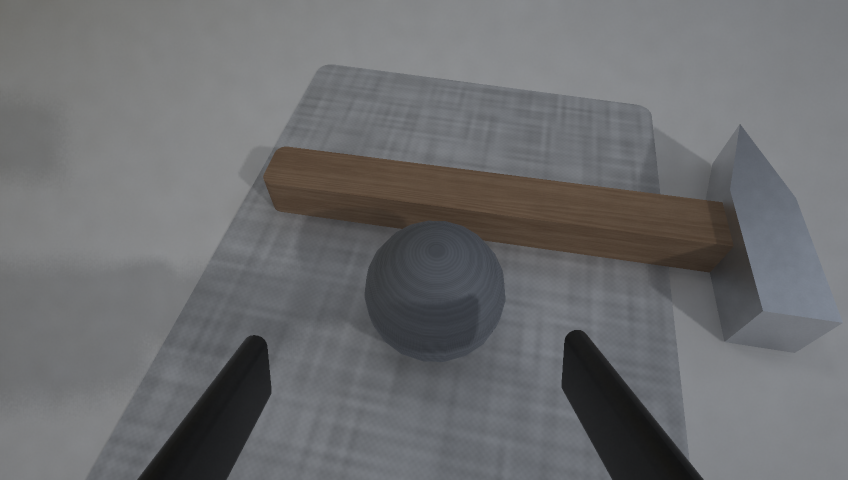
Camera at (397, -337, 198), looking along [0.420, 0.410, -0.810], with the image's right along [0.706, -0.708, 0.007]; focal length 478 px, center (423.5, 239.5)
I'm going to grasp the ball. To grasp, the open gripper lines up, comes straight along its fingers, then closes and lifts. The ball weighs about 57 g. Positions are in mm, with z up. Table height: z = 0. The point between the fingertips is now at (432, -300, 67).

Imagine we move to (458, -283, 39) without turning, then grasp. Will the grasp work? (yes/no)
no
